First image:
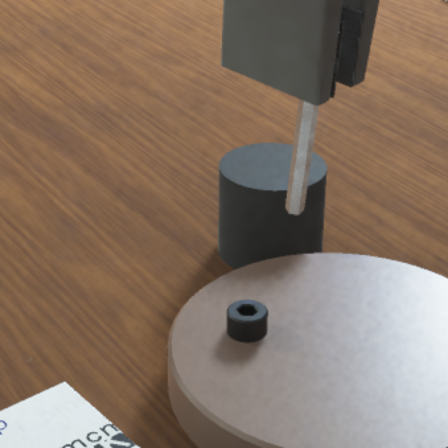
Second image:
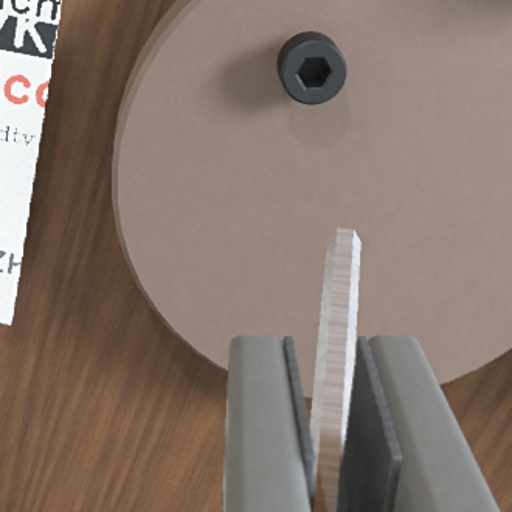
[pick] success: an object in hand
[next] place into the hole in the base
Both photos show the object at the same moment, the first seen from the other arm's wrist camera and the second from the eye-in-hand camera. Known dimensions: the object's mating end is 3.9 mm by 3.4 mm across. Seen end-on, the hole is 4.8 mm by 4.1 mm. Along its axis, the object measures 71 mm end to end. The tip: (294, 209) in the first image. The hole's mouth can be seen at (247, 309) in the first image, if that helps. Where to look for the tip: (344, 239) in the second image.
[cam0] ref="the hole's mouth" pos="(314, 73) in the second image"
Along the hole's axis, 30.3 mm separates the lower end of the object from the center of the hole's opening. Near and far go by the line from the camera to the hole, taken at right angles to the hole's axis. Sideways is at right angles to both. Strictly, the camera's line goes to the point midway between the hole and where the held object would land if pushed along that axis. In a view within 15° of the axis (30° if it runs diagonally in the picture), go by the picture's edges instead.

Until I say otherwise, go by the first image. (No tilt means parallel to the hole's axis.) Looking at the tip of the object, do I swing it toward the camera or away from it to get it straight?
Toward

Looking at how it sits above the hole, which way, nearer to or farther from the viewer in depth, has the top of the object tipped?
Toward the viewer

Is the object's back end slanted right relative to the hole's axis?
Yes

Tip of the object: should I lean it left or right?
Right.

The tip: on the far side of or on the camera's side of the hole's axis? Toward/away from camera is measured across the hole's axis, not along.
Camera's side

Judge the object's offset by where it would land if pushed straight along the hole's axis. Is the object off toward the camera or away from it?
toward
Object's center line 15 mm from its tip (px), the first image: (301, 156)
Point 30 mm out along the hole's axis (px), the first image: (250, 193)
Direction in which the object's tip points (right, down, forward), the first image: [-0.05, 0.73, 0.69]
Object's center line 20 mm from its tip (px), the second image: (335, 353)
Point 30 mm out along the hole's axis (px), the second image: (354, 143)
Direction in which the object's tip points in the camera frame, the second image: [0.18, -0.60, 0.78]
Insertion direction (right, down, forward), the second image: [-0.02, -0.43, 0.90]
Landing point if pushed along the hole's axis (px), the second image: (307, 152)
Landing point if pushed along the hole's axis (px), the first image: (289, 329)

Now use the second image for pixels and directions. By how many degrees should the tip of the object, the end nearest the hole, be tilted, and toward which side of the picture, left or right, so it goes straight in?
16° to the left
